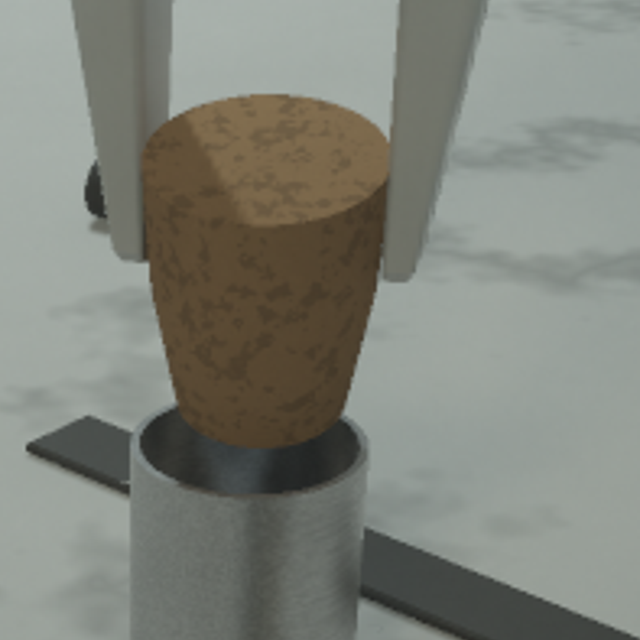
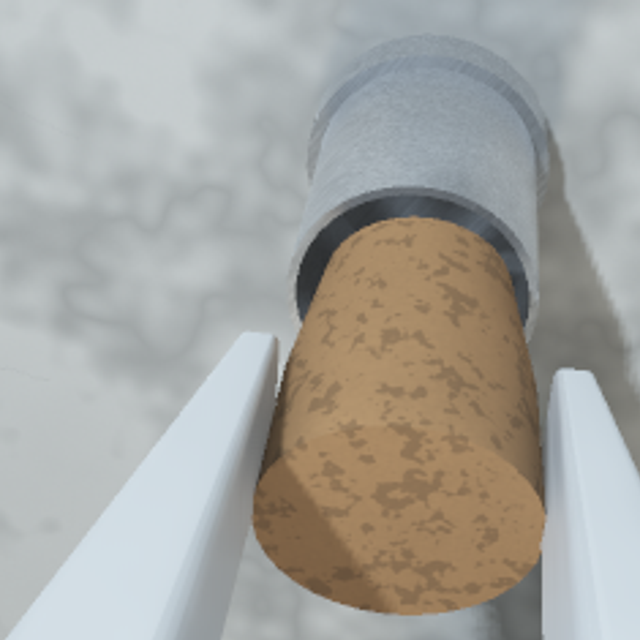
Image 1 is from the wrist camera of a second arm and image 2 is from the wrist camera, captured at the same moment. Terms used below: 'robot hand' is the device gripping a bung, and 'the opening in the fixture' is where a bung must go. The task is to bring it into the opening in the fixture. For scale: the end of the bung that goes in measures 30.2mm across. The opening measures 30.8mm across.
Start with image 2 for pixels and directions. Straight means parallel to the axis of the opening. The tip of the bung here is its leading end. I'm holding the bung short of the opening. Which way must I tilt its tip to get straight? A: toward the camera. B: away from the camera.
B

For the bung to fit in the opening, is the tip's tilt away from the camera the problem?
No

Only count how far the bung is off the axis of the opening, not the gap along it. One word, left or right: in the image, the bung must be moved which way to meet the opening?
left

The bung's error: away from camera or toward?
Toward the camera.
